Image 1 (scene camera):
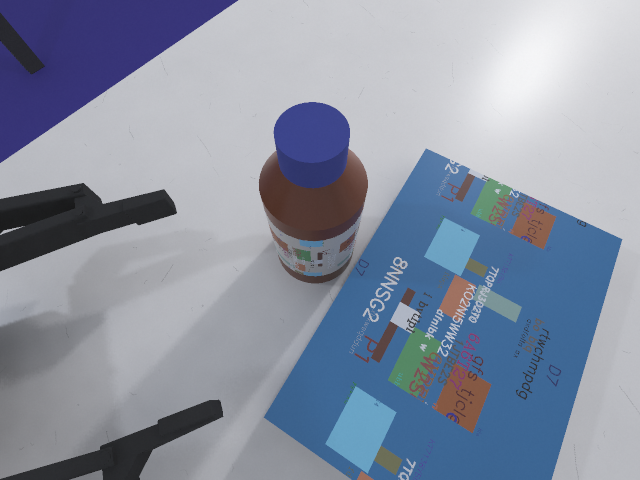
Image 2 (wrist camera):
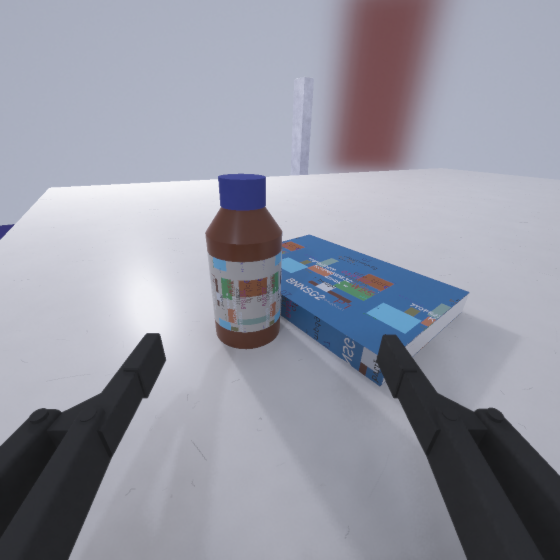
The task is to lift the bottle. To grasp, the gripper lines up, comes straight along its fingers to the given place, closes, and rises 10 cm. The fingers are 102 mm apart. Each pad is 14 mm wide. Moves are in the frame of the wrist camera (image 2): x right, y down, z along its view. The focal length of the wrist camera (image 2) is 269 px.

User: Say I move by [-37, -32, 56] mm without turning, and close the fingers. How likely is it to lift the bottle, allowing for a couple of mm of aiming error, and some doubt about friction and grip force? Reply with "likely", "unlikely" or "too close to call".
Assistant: too close to call
